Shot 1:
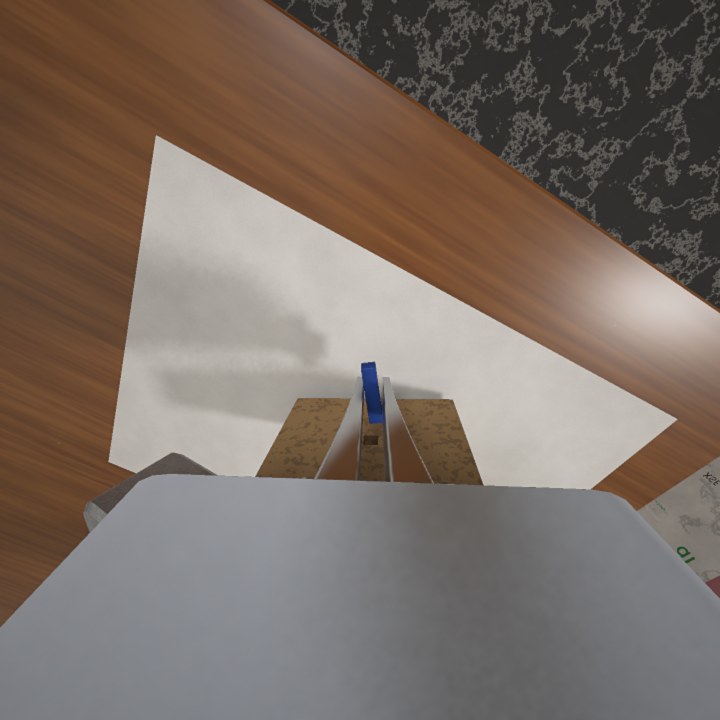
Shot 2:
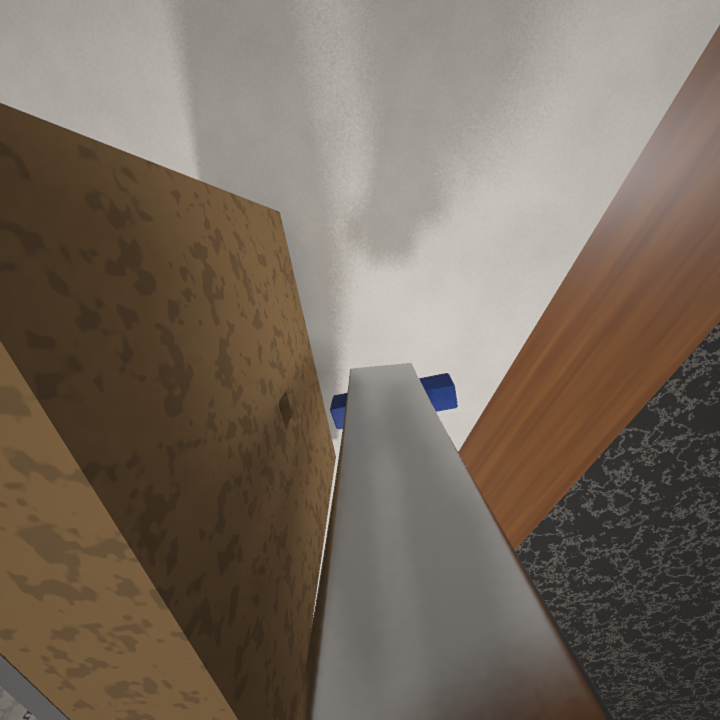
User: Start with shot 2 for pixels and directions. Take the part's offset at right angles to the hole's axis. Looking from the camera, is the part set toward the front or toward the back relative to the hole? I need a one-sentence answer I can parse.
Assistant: It is set toward the back.

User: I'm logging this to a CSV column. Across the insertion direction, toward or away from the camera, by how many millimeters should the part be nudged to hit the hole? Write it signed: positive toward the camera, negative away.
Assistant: 2

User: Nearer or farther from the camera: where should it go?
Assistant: nearer

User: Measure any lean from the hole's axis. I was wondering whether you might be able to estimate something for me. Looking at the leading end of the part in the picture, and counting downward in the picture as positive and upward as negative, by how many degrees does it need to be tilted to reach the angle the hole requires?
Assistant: -4°

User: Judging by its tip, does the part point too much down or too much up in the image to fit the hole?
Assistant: down

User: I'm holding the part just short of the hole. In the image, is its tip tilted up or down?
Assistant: Down

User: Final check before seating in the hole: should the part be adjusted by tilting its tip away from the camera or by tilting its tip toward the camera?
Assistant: It should be adjusted by tilting its tip 4° toward the camera.

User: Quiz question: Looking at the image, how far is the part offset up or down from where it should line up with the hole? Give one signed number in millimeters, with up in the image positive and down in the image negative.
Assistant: -3 mm
